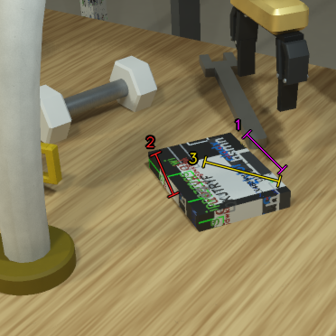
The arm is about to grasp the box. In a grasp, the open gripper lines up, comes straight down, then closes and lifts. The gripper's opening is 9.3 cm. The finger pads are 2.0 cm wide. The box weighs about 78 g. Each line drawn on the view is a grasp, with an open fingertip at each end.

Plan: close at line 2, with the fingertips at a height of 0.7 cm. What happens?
A finger hits the box on the way in.
